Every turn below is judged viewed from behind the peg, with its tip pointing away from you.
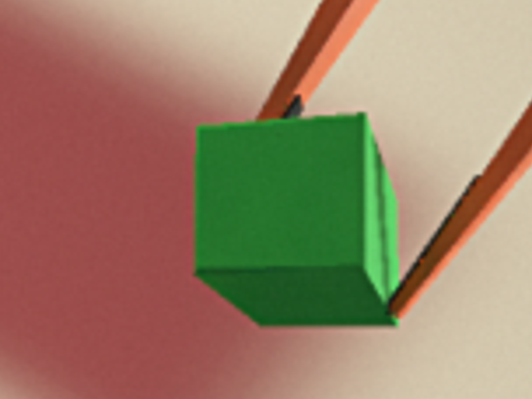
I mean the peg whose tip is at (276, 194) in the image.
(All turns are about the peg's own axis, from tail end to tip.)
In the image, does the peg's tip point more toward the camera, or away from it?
Toward
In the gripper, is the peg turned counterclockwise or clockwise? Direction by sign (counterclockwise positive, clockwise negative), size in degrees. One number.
-31
